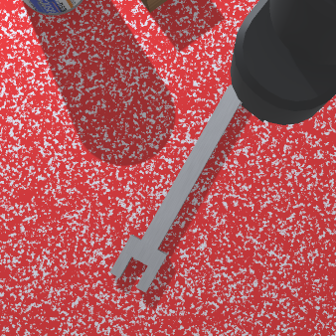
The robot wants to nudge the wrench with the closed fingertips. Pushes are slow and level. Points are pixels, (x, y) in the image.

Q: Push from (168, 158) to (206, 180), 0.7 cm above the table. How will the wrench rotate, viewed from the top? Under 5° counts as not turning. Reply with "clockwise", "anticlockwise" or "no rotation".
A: clockwise
